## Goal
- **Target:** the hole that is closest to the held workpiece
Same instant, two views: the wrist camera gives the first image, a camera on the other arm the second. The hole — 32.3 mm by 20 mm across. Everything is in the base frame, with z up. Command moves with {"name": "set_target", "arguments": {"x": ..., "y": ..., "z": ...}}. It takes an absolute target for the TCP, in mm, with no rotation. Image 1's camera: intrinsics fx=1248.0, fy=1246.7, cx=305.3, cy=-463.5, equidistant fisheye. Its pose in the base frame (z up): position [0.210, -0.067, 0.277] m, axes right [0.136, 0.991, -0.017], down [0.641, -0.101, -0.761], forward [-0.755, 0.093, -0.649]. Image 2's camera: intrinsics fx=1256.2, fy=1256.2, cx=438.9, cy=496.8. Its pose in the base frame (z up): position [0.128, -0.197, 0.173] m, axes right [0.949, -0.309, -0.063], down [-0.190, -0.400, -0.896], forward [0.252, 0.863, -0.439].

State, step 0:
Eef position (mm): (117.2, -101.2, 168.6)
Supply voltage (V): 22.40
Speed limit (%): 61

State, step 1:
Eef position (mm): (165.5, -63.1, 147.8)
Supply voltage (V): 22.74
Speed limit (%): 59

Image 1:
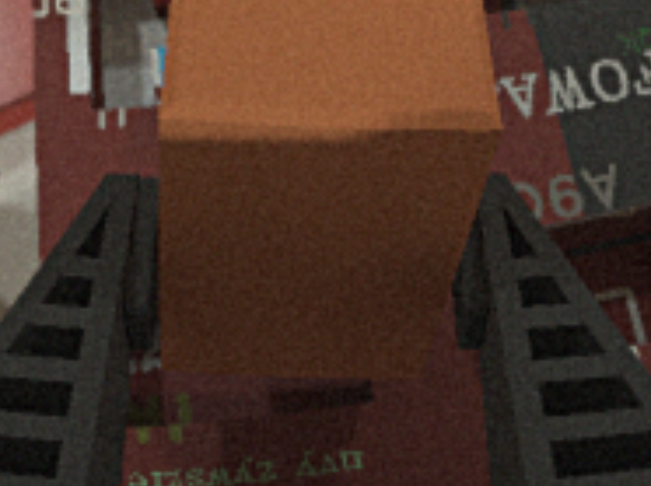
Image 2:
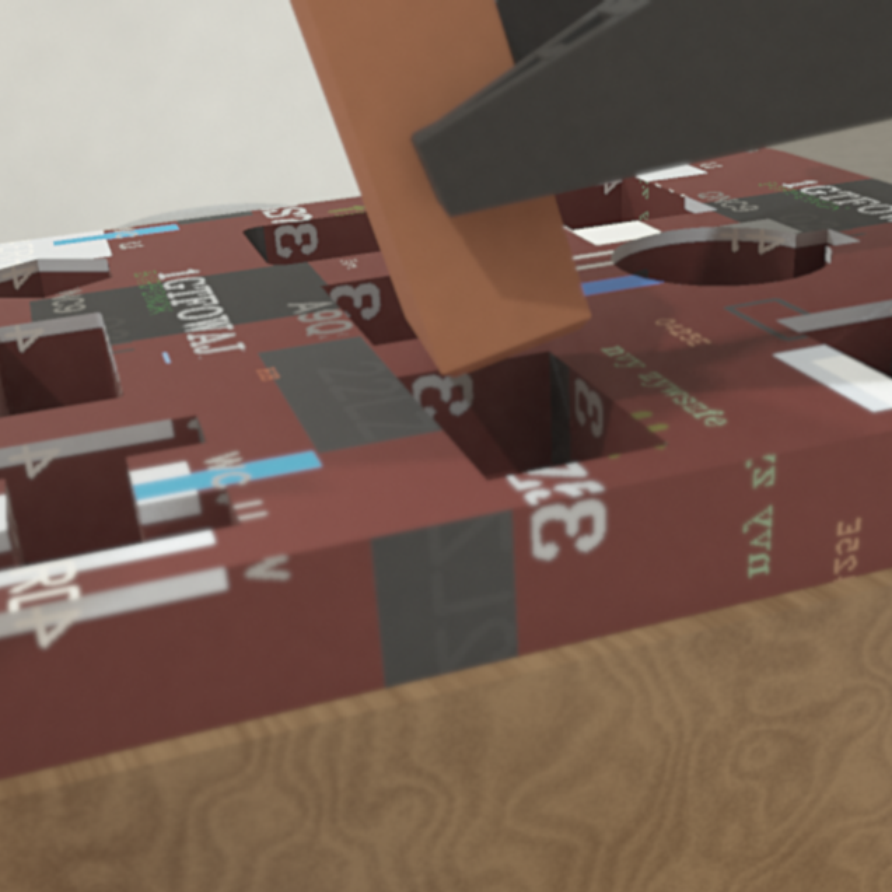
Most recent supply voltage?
22.74 V

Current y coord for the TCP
-63.1 mm

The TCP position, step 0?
(117.2, -101.2, 168.6)

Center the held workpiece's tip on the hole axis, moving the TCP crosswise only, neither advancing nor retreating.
{"name": "set_target", "arguments": {"x": 165.8, "y": -70.7, "z": 147.8}}
